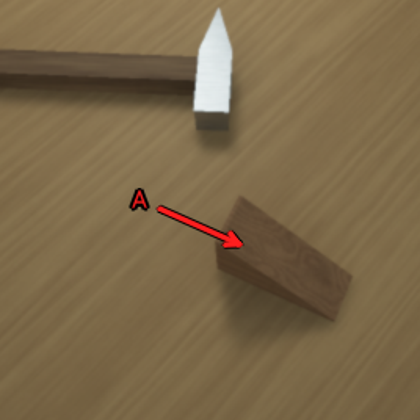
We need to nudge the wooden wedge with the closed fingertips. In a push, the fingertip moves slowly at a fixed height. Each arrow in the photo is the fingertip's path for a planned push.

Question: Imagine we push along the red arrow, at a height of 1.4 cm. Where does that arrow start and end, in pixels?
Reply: From [159, 208] to [239, 244]

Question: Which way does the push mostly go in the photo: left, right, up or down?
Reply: right

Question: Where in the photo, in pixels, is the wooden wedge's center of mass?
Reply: [269, 257]

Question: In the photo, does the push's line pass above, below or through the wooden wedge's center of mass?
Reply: Through it

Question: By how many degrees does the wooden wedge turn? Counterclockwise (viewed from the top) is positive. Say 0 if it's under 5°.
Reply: 0
